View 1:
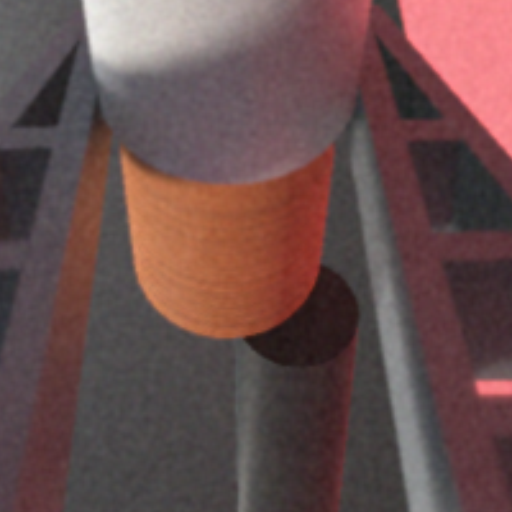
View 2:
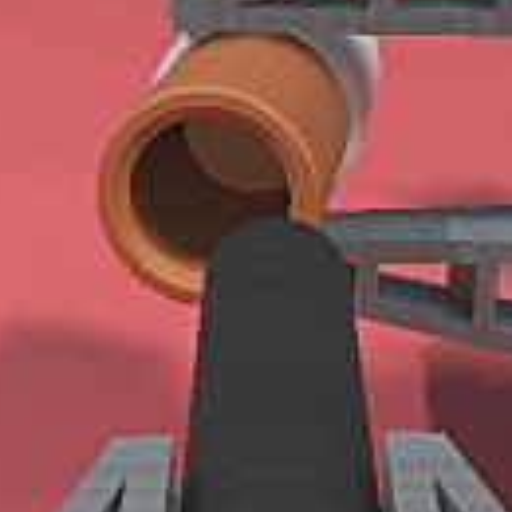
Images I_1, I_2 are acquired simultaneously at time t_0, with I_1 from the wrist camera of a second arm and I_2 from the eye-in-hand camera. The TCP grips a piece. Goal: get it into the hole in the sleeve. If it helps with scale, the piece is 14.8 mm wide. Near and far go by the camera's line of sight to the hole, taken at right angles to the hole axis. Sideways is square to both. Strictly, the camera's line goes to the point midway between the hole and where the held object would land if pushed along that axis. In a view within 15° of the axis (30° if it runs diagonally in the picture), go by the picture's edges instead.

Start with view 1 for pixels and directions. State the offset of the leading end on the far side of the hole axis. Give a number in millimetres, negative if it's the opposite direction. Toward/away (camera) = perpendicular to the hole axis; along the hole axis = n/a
-6.7
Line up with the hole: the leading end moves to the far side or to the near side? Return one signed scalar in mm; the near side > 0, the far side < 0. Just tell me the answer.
-6.7
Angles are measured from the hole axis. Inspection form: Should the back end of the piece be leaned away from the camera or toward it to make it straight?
The back end should be leaned 7.5° away from the camera.
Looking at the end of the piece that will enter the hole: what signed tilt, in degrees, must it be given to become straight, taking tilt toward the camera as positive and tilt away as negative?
7.5°
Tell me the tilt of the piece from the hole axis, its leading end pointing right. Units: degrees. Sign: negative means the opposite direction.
-1.4
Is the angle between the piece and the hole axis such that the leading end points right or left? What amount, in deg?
1.4° left
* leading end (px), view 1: (296, 310)
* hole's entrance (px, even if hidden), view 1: (227, 250)
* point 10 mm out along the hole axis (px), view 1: (227, 290)
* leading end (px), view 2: (276, 287)
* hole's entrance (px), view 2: (207, 201)
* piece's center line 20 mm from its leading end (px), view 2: (278, 368)
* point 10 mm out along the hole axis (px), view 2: (189, 232)
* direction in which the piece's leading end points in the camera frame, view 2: [-0.03, -0.42, 0.91]
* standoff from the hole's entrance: 1.1 mm
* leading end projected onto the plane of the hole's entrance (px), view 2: (278, 284)
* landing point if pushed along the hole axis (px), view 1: (297, 305)
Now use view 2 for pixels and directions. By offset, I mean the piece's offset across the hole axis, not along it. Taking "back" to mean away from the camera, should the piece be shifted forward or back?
forward
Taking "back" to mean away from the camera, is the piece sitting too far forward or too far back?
too far back
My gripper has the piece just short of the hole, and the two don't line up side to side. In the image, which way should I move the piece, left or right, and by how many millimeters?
Left, 9.9 mm
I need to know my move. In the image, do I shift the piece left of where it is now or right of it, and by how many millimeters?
Left of it, 9.9 mm
